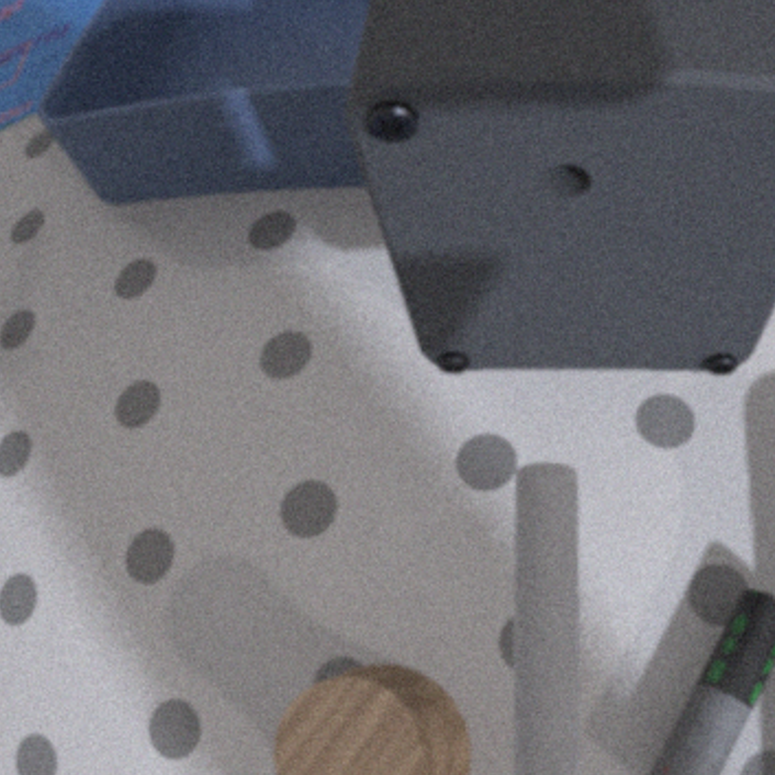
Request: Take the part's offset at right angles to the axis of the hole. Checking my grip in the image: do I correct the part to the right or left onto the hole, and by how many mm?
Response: Right, 2 mm
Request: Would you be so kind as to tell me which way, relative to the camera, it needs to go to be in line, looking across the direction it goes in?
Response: Away from the camera
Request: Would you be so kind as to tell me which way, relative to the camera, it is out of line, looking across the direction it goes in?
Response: Toward the camera
